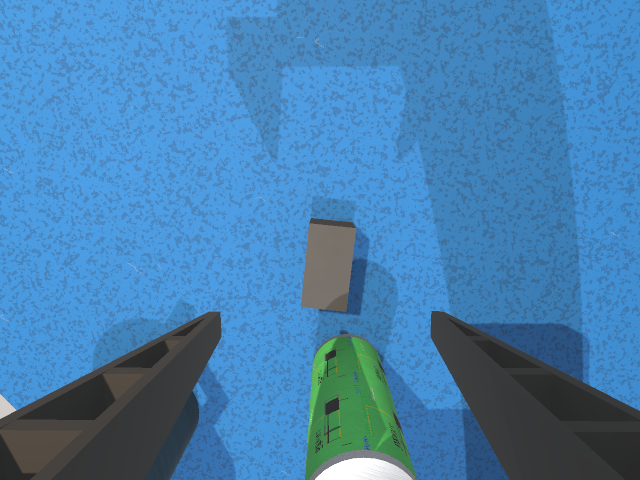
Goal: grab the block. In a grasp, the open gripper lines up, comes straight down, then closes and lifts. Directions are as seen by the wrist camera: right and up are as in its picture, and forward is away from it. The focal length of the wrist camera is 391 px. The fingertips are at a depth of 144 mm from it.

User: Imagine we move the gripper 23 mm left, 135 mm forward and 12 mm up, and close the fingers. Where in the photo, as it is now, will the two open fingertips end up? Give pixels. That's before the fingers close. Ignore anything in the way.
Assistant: [236, 267] and [344, 266]

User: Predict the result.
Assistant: A finger hits the block on the way in.

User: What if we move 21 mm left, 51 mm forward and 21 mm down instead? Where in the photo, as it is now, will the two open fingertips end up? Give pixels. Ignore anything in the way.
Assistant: [203, 344] and [358, 344]

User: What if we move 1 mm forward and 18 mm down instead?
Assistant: [221, 373] and [430, 373]

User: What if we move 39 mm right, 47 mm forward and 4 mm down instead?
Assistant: [326, 312] and [484, 312]
